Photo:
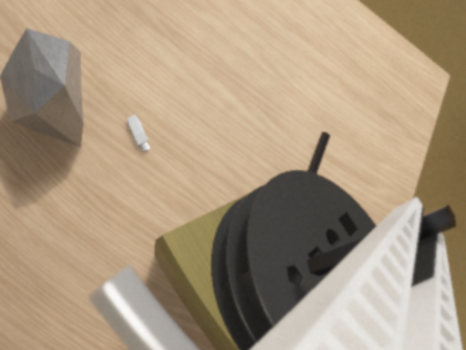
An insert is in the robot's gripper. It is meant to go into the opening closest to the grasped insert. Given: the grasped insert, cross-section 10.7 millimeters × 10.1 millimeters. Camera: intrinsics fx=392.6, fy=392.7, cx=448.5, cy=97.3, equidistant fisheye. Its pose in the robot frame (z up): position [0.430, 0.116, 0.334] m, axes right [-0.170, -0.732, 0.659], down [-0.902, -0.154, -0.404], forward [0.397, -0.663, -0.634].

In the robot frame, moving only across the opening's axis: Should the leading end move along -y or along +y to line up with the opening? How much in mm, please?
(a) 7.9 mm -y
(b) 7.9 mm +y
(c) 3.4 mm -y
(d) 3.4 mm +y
c

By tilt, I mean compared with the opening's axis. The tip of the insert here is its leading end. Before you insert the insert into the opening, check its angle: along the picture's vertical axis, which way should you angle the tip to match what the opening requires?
Down

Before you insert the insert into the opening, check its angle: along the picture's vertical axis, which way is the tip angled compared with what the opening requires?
Up

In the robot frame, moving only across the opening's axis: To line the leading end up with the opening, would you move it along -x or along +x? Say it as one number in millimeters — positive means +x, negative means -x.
+0.7

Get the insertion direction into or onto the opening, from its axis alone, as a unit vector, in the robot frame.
[-0.25, 0.43, -0.86]

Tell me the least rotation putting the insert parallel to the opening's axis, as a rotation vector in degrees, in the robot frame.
[-2, 3, 2]

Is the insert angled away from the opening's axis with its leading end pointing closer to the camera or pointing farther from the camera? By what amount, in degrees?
Closer, 1°

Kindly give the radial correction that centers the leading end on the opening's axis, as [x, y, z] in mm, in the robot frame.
[0.7, -3.4, -1.9]

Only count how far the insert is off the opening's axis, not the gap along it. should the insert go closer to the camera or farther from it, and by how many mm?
farther from the camera, 4.0 mm

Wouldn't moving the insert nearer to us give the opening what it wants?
No
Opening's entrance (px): (295, 275)
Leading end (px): (313, 266)
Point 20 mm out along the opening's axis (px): (321, 263)
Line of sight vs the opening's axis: 49°
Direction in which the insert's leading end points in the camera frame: [-0.88, 0.44, 0.16]
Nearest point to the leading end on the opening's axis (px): (318, 264)
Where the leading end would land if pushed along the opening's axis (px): (290, 276)
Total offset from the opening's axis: 4.0 mm
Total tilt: 5°
